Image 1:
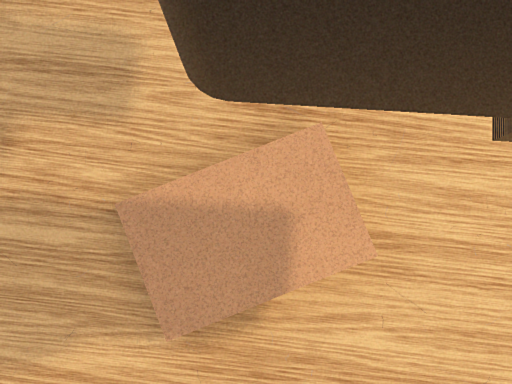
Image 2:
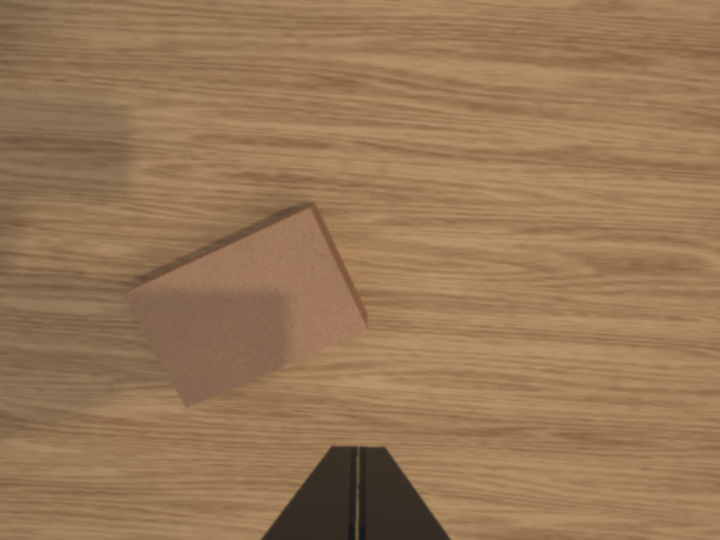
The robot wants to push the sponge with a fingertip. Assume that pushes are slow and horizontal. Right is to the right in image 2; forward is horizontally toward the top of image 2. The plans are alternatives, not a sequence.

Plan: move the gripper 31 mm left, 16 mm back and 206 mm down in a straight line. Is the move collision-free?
No.

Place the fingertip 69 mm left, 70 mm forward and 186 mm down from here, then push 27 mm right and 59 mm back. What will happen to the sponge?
It slides, and turns clockwise by about 20° (seen from above).

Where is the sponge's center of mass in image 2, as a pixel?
(251, 304)

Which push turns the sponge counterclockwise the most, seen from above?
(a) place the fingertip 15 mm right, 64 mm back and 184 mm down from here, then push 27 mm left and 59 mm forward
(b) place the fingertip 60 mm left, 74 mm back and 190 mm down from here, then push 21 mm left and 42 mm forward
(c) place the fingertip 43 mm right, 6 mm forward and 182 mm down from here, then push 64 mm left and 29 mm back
(a)

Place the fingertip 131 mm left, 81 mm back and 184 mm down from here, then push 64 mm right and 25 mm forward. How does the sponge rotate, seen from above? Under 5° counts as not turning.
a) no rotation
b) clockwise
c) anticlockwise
c

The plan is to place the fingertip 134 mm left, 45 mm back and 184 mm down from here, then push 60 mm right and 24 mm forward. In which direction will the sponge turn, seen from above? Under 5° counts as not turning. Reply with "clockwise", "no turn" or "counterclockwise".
no turn

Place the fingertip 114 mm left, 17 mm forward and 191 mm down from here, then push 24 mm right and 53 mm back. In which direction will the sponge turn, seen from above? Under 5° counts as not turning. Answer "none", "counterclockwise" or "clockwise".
counterclockwise

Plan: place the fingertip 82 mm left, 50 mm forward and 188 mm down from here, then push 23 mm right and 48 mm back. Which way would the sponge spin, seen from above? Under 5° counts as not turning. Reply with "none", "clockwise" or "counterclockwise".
clockwise

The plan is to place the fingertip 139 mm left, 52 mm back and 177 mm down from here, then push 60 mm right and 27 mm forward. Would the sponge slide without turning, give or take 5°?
Yes

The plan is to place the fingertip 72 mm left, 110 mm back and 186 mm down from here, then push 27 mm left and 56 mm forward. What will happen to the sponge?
It slides, and turns clockwise by about 15° (seen from above).
